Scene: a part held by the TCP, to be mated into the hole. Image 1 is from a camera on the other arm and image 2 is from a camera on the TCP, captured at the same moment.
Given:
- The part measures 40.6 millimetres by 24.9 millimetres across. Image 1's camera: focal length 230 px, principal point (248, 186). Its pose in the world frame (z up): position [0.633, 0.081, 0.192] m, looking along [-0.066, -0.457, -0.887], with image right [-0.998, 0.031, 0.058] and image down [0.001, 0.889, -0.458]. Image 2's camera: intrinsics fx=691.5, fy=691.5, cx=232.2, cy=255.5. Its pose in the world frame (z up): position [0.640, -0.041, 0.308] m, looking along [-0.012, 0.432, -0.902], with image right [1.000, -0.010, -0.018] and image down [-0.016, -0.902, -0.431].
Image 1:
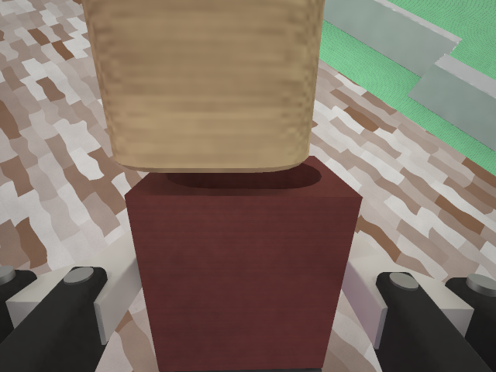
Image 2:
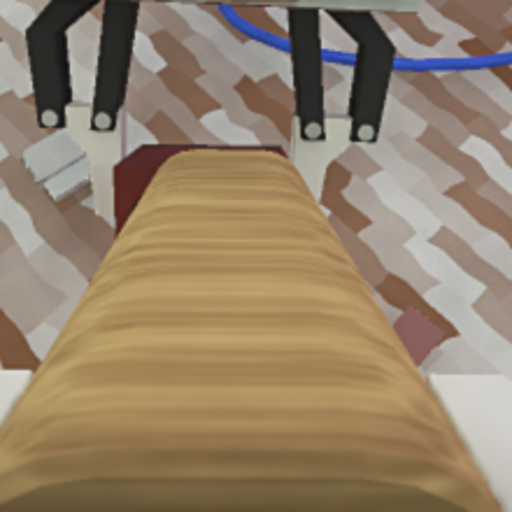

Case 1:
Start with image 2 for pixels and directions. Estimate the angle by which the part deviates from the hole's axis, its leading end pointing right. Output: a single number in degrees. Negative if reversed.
-1

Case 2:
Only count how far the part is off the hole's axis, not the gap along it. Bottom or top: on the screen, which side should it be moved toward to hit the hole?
bottom

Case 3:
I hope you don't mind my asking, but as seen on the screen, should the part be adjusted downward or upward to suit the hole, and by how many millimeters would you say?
Downward, 10.0 mm

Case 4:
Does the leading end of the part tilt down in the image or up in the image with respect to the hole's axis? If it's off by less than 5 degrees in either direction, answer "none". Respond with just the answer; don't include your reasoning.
none
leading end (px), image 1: (214, 157)
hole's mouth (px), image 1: (244, 170)
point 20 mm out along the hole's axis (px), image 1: (245, 91)
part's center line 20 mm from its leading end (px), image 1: (210, 54)
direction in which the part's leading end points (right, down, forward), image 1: [-0.01, 0.93, 0.36]
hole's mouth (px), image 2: (203, 227)
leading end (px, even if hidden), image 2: (228, 196)
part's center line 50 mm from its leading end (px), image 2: (228, 246)
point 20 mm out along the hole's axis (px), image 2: (199, 245)
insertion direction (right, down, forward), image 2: [0.01, -0.26, 0.97]
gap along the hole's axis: 6.3 mm
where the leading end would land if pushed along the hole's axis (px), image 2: (228, 192)
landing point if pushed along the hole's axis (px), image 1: (215, 183)
